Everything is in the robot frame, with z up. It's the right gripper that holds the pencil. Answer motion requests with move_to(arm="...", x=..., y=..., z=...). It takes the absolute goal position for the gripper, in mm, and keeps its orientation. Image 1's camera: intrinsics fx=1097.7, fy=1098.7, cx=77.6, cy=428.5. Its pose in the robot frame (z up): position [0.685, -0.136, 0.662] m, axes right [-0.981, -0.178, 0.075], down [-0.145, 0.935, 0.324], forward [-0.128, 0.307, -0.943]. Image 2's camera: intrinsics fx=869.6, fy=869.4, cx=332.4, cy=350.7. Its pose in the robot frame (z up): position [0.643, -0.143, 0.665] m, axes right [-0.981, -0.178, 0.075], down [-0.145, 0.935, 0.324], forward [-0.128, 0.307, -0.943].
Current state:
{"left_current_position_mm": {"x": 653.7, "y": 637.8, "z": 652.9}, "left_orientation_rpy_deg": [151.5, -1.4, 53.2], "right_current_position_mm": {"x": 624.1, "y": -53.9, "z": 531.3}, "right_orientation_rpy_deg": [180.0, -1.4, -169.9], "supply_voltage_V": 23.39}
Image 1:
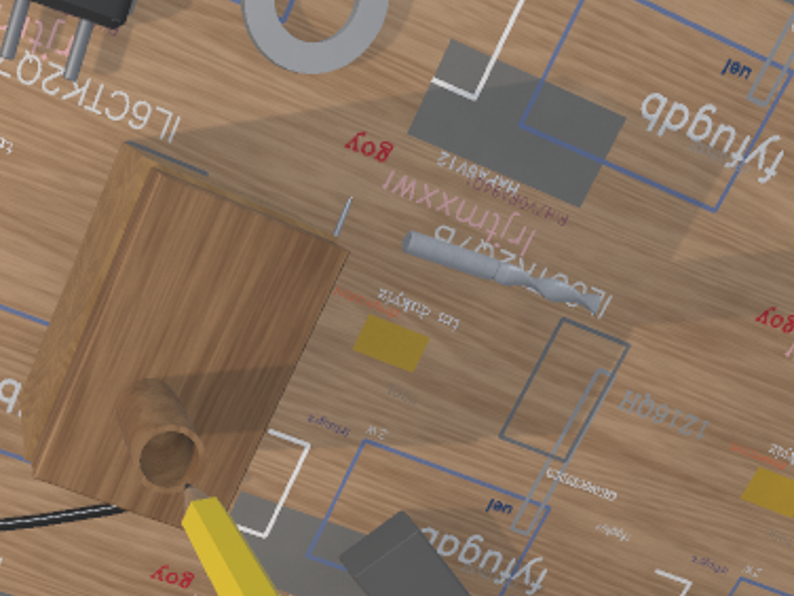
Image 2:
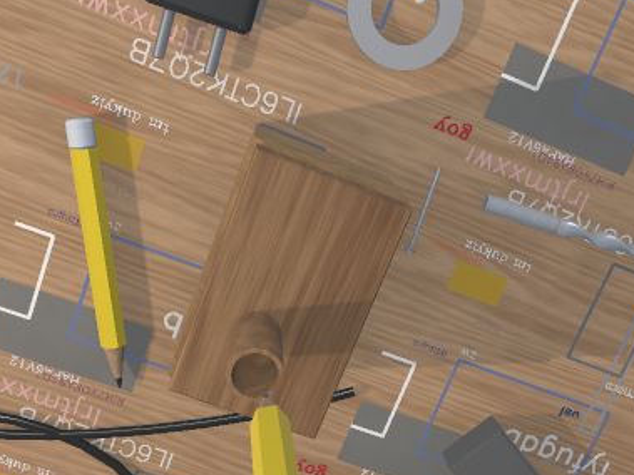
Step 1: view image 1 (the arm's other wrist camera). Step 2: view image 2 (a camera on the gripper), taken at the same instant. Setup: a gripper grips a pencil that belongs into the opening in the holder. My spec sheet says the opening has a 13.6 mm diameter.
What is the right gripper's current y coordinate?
-53.9 mm
